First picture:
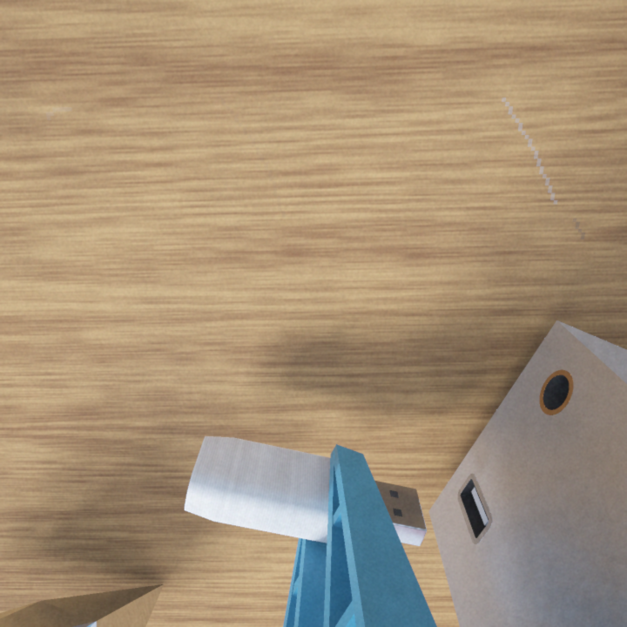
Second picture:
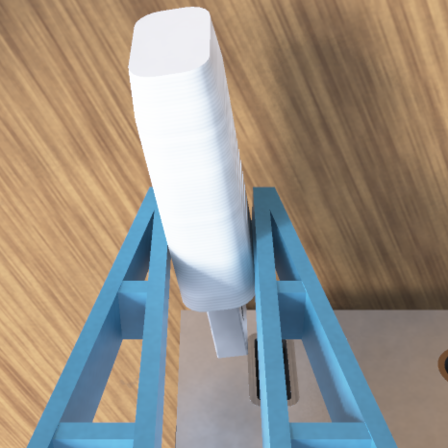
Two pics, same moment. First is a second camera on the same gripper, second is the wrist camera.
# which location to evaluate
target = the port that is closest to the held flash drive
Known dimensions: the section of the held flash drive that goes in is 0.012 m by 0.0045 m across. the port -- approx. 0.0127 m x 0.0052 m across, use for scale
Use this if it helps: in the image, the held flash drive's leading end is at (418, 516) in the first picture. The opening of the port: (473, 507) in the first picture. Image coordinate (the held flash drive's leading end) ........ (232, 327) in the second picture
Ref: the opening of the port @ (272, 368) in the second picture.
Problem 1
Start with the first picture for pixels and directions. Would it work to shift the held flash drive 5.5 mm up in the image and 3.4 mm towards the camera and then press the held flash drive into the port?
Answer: Not yet. Tilt the held flash drive's back end 7 degrees up in the image and 6 degrees towards the camera, pivoting on its tip. Then make that move, and guide it straight in.
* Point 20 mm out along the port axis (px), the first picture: (387, 476)
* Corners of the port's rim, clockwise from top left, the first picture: (471, 477), (489, 521), (476, 539), (459, 494)
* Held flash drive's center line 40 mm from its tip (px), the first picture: (232, 478)
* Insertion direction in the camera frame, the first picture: [0.92, 0.36, 0.13]
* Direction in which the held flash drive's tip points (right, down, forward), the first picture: [0.97, 0.22, 0.07]
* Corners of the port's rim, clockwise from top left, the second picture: (254, 338), (286, 338), (291, 400), (257, 400)
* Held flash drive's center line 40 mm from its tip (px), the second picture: (182, 96)
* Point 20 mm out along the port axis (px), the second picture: (278, 273)
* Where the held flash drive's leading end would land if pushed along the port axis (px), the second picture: (231, 371)
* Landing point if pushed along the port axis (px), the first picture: (459, 530)

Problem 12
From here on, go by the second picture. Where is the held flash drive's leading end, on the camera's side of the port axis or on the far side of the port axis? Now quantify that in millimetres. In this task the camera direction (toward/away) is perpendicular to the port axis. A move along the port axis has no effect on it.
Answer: Camera's side, 1.0 mm

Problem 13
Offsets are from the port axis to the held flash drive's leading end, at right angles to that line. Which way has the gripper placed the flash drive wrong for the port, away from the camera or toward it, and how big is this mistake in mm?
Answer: Toward the camera, 1.0 mm.
